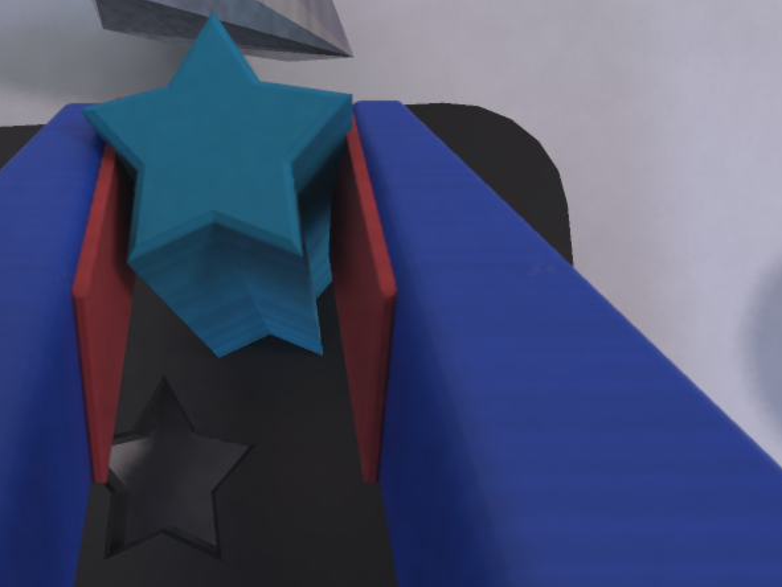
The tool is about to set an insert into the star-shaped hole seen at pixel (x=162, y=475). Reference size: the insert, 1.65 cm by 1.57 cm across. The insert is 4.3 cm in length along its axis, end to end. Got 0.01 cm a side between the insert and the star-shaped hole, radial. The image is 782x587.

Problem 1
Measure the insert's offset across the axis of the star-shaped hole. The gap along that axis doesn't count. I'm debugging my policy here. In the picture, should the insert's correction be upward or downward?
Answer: Downward
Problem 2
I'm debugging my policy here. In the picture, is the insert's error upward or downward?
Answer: Upward
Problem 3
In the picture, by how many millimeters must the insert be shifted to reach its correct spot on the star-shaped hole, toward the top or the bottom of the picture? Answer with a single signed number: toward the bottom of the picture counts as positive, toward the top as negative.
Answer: +18 mm
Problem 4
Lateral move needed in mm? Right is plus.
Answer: -11 mm
